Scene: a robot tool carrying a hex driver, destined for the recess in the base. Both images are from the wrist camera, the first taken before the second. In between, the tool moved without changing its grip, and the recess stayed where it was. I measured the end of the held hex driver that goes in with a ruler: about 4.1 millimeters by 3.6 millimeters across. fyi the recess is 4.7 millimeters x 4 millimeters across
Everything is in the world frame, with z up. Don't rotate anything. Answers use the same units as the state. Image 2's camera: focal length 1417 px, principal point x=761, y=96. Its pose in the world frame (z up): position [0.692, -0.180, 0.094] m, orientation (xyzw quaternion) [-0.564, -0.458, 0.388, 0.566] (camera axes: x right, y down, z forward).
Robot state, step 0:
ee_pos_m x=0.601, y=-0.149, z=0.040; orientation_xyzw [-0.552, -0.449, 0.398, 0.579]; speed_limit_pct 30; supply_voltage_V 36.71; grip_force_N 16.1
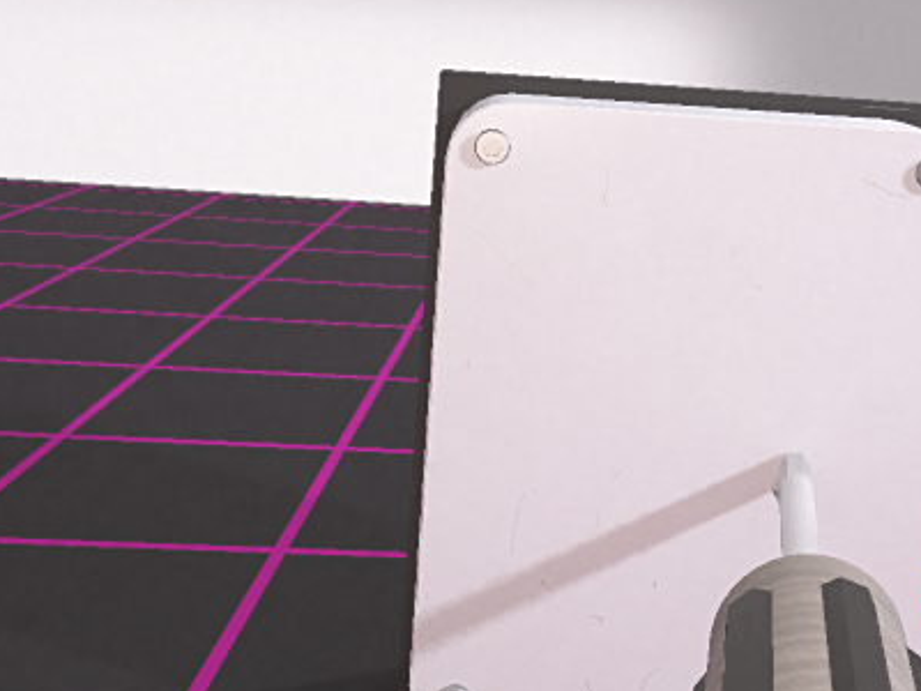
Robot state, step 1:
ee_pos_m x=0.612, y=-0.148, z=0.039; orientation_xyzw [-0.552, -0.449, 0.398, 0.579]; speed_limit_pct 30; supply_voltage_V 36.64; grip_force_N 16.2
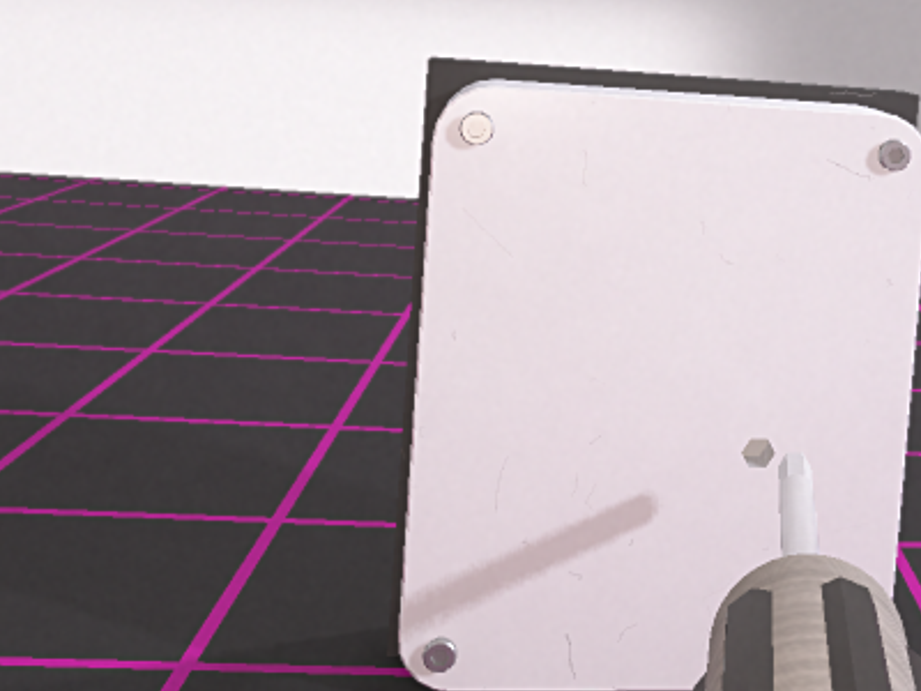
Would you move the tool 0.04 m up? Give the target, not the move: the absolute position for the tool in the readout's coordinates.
x=0.612, y=-0.148, z=0.079
